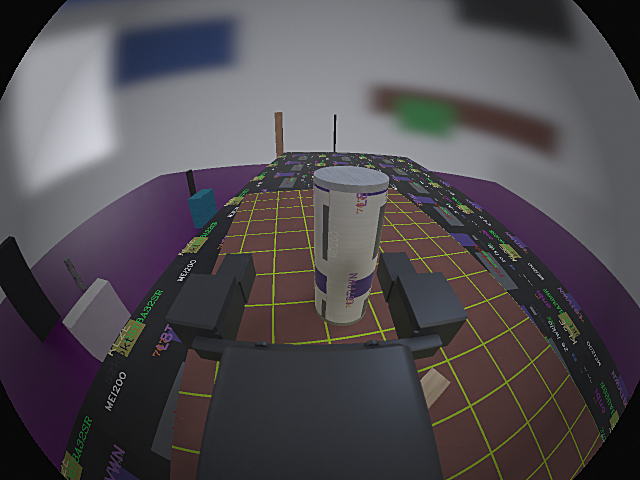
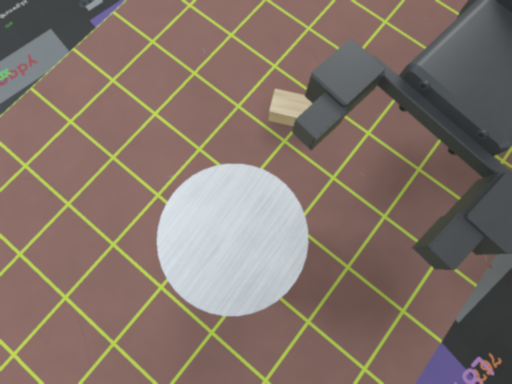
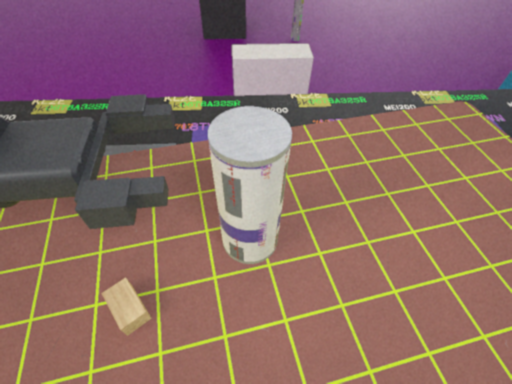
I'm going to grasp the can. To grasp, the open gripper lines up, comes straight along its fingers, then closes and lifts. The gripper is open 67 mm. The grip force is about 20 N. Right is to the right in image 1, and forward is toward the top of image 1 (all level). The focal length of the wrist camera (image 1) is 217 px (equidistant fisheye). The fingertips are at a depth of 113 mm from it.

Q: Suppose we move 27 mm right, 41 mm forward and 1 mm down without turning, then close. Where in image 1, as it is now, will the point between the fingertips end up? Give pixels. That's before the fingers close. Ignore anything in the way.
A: (355, 228)

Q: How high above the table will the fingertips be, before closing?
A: 100 mm

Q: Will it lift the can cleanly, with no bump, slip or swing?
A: No.

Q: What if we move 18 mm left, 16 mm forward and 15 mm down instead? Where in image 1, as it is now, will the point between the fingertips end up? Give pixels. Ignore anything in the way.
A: (287, 266)

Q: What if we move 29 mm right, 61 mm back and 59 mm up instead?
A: (474, 211)

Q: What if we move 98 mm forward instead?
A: (317, 197)

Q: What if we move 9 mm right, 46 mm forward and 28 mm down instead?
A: (328, 256)
